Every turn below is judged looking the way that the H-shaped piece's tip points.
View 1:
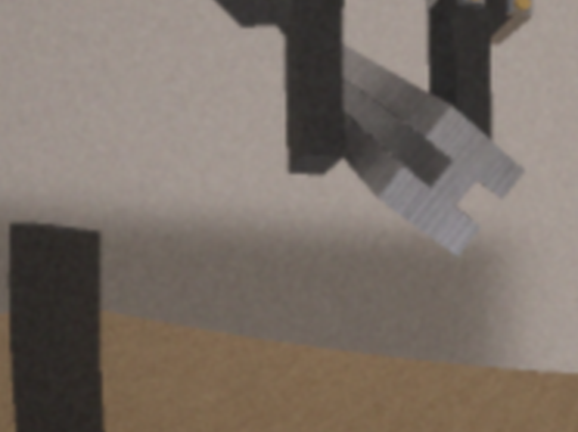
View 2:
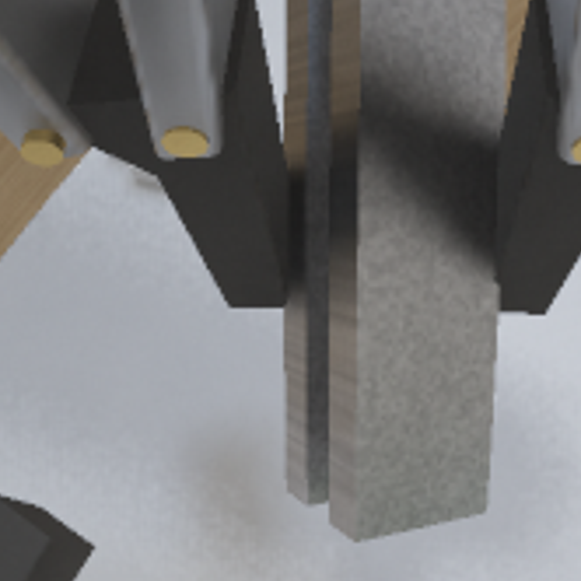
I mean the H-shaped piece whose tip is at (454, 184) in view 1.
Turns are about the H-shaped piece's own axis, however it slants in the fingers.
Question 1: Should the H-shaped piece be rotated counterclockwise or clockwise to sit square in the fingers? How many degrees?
31° clockwise
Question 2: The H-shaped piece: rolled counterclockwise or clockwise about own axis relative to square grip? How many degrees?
31° counterclockwise
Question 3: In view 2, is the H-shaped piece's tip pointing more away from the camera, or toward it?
away
